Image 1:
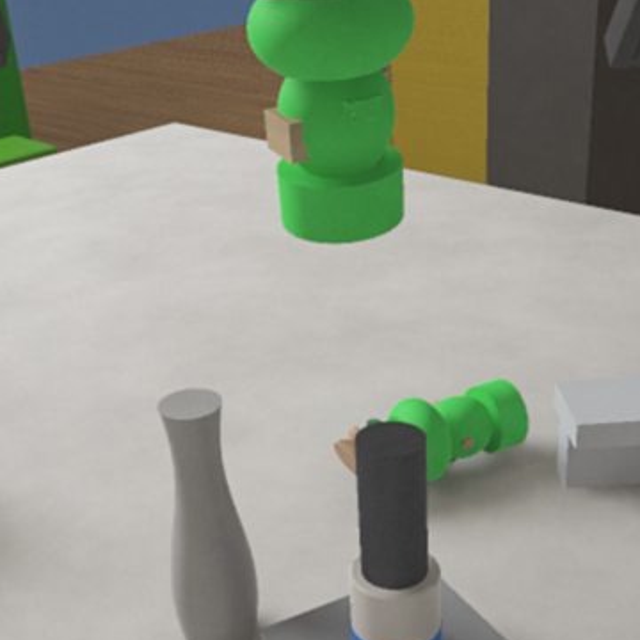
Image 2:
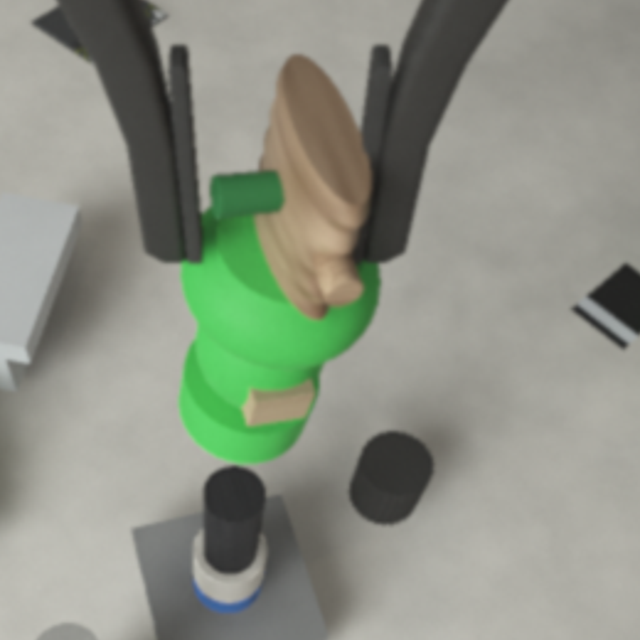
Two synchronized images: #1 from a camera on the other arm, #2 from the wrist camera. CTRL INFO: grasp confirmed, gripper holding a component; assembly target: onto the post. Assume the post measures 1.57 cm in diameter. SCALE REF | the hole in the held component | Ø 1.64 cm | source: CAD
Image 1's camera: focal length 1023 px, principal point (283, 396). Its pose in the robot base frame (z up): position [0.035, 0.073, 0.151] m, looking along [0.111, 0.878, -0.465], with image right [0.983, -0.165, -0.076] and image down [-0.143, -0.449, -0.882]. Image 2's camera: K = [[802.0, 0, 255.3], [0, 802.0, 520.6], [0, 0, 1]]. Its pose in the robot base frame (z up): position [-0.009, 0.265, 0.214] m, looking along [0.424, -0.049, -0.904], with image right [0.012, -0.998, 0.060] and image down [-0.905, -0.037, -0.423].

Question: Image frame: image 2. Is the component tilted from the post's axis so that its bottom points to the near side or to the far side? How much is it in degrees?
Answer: Far side, 2°
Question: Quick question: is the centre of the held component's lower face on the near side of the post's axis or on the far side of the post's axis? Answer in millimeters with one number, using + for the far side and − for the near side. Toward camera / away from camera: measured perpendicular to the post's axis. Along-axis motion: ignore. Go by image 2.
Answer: -8.1
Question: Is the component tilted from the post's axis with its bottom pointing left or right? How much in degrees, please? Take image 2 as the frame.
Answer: Left, 6°
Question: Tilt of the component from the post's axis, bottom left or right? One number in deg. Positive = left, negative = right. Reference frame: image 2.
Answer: 6
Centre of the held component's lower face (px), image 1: (342, 217)
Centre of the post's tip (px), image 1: (390, 438)
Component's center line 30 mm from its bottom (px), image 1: (333, 61)
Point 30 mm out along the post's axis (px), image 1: (386, 311)
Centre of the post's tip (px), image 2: (234, 493)
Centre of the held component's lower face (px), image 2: (242, 407)
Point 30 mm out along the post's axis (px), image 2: (239, 429)
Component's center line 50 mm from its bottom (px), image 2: (302, 206)
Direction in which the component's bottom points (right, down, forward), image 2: [-0.17, 0.39, 0.91]
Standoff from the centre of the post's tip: 50.9 mm
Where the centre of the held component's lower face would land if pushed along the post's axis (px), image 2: (233, 523)
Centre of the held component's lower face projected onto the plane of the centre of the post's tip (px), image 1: (354, 443)
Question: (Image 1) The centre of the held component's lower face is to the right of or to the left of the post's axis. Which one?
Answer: Left
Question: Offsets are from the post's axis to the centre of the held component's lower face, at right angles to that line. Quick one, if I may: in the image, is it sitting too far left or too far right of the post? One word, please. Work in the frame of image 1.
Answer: left
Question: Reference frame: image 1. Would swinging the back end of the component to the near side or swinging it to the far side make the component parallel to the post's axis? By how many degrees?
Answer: Far side, 6°
